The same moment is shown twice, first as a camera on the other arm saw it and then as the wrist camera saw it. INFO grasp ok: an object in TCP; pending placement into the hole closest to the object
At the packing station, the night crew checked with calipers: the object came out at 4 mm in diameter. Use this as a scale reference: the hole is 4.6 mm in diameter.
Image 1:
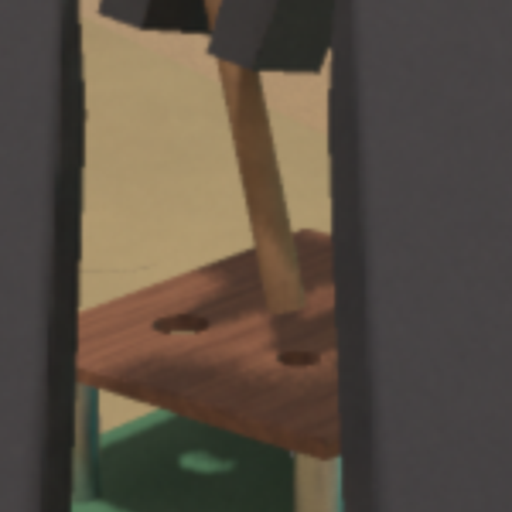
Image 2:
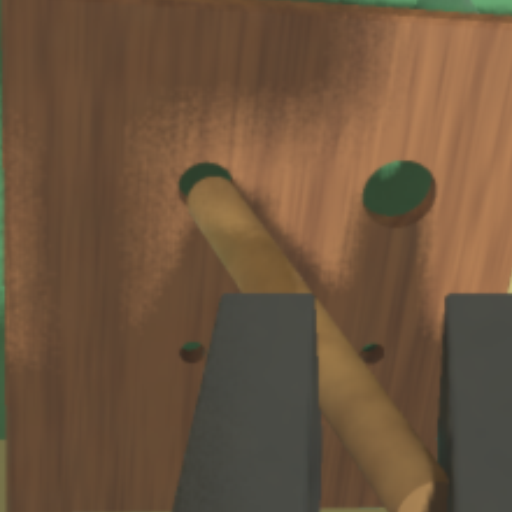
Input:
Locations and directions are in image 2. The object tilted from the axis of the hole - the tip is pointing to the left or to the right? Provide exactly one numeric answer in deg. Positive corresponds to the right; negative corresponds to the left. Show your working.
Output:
Tip at (212, 200)
30 mm back along its center line: (361, 414)
If it were straight, that would be at (263, 438)
The difference has a component of 102.0 px to the right
At about 16.33 px/mm, that's 102.0 / 16.33 = 6.2 mm
Its tail end leans asin(6.2 / 30) = 12° that way, so its tip points to the left
Answer: -12
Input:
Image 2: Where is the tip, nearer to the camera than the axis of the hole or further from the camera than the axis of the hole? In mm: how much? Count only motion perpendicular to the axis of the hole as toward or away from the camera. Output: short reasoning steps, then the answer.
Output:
Image 2: tip at (212, 200), hole at (206, 187)
Image 1: tip at (287, 307), hole at (299, 358)
Let g be the gap along the axis, d the offset away from image 2's camera, and s the offset to the right in image 2
s ≈ 0.2 mm
In image 2 it looks 1.0 mm out along the axis: 0.48 g + 0.88 d = 1.0
In image 1 it looks 5.2 mm out along the axis: 0.94 g + 0.32 d + 0.15 s = 5.2
Solving: g = 6.3 mm, d = -2.3 mm
Answer: Nearer, 2.3 mm
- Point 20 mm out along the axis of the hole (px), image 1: (297, 172)
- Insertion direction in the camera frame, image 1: [0.02, 0.97, 0.22]
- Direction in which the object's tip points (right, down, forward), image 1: [0.20, 0.97, 0.12]
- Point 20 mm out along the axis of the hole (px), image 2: (234, 322)
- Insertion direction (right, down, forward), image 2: [-0.20, -0.59, 0.78]
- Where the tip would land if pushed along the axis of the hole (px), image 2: (204, 163)
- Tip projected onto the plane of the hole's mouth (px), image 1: (287, 365)
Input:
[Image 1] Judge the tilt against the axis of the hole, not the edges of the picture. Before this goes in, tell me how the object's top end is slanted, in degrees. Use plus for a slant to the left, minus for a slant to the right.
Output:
+11°
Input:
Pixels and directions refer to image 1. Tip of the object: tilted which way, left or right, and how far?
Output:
11° to the right
